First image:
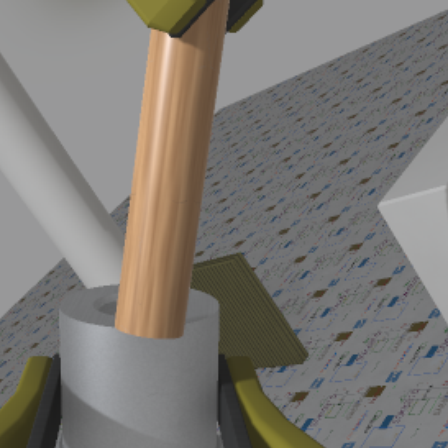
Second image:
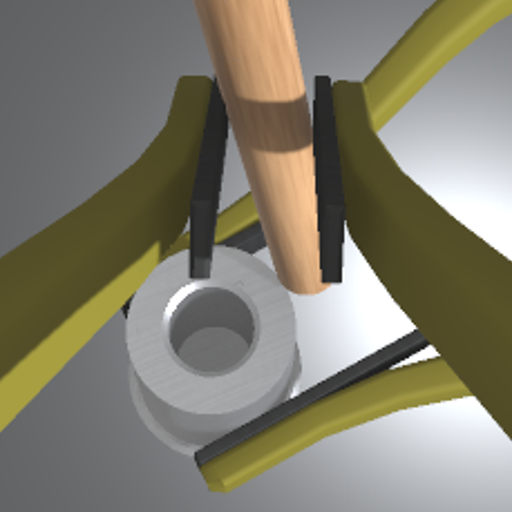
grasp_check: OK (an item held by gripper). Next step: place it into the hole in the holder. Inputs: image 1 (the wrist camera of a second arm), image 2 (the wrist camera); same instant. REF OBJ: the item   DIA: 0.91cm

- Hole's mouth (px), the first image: (139, 304)
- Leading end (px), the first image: (148, 329)
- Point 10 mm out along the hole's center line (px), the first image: (138, 237)
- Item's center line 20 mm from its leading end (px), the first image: (168, 177)
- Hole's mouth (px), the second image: (211, 327)
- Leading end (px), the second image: (307, 264)
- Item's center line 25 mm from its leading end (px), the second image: (287, 187)
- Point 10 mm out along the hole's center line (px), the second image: (209, 306)
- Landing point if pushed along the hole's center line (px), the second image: (306, 267)
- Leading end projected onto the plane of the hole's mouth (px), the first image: (148, 337)

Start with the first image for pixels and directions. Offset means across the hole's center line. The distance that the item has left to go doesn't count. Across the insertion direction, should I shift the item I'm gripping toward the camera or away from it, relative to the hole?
I should shift it away from the camera.

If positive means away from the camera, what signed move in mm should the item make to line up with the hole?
+15.9 mm

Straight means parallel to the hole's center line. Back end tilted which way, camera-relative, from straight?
Away from the camera.

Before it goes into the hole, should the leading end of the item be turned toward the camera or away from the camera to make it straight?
away

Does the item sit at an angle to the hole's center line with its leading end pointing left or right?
Left

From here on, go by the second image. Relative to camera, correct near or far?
Near

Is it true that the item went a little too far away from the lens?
Yes

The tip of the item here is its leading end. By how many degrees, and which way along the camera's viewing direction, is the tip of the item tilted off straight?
4° toward the camera

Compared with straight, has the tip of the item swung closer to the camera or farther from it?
closer
